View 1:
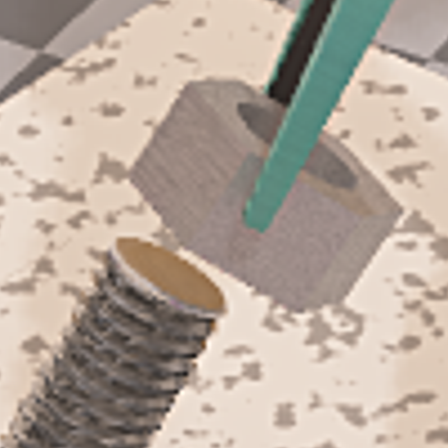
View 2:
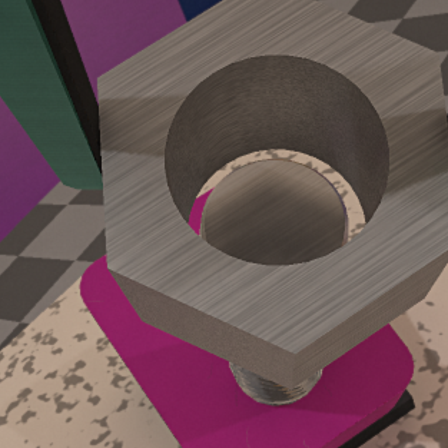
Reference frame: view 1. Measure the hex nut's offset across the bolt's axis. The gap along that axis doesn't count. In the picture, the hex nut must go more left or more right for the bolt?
More left

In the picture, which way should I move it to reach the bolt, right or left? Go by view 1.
left

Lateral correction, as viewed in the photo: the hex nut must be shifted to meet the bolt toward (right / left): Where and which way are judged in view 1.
Left

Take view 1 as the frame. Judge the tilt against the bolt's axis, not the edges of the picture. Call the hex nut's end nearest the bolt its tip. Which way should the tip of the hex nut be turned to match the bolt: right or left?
Right

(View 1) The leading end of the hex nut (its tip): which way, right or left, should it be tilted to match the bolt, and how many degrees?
Right, 4°

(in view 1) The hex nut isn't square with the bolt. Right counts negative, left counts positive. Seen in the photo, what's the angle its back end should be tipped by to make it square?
4°
